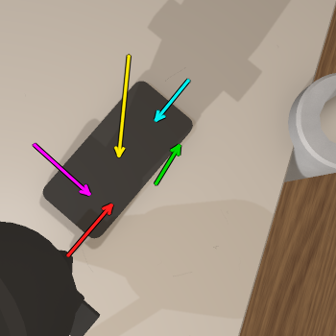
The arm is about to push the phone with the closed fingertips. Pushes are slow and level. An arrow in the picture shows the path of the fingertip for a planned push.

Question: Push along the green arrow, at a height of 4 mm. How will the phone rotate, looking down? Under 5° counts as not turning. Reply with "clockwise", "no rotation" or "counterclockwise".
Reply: no rotation
